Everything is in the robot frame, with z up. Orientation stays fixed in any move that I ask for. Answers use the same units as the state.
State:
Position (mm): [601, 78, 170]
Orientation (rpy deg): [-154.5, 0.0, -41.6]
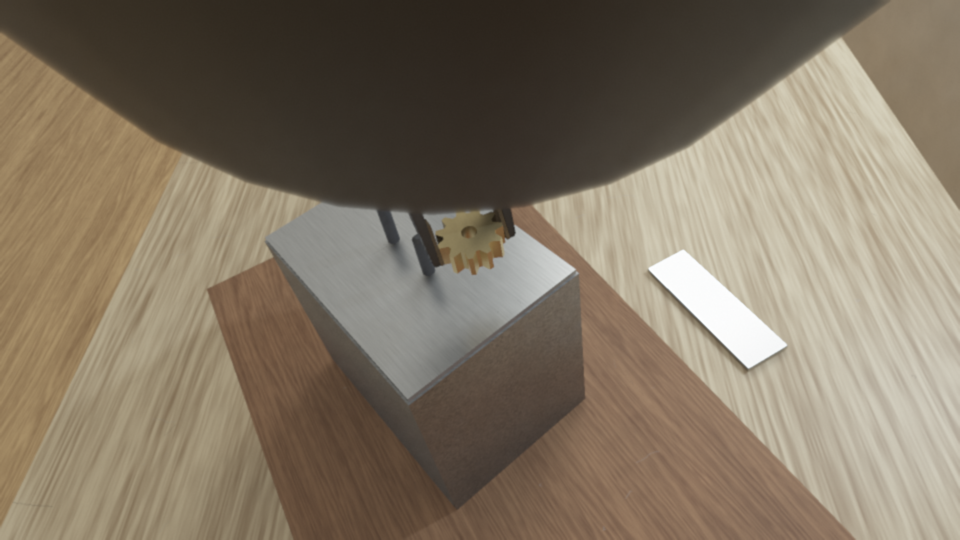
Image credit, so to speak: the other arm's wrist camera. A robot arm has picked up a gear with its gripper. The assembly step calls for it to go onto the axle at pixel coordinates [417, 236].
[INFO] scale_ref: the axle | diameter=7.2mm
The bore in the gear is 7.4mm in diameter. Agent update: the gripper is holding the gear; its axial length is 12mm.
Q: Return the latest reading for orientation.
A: [-154.5, 0.0, -41.6]
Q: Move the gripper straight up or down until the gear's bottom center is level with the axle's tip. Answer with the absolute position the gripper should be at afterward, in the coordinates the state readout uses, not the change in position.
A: [601, 78, 162]
